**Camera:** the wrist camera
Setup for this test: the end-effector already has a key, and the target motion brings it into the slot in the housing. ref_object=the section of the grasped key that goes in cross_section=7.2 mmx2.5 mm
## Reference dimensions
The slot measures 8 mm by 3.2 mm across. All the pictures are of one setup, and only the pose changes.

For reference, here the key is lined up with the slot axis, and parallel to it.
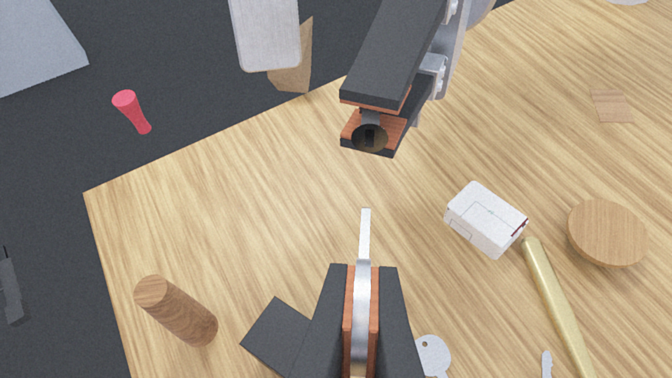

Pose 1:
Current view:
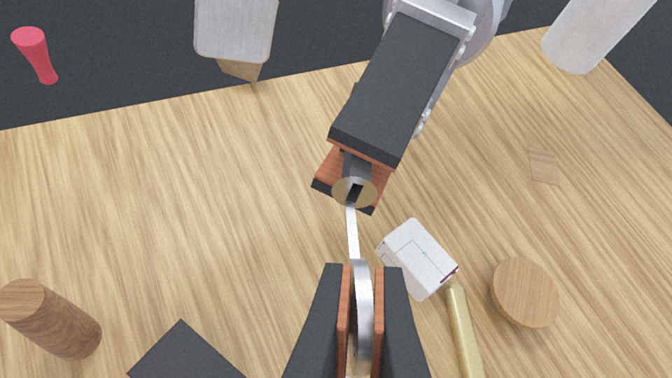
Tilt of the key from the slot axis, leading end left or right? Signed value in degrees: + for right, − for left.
-8

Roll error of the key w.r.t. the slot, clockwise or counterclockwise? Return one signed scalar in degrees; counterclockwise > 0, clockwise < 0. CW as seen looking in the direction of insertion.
12

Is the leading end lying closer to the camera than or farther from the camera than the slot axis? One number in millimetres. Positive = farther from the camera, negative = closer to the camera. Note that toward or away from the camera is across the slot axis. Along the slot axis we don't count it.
6

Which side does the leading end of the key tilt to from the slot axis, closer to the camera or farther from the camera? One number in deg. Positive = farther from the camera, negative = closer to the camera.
-1

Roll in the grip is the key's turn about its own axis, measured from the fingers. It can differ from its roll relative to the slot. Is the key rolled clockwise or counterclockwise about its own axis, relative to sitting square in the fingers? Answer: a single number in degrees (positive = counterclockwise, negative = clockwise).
-4
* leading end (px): (348, 206)
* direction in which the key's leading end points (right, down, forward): [-0.05, -0.75, 0.66]

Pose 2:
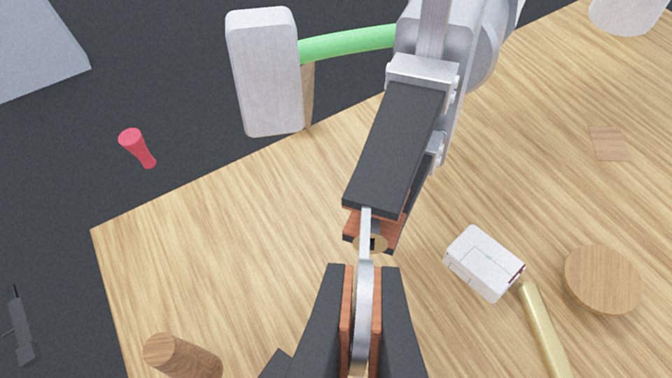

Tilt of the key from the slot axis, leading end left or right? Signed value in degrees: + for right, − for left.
0

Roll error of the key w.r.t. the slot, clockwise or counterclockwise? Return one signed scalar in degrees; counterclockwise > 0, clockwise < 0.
-4

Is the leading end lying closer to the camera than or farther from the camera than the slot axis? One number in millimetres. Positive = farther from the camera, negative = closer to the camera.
-32

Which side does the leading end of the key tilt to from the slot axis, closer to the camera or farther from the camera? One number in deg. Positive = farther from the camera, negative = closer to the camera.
1

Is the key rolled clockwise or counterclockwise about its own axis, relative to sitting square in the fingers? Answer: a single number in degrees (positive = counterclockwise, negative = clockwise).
-4
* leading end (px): (365, 208)
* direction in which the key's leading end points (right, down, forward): [0.09, -0.72, 0.68]
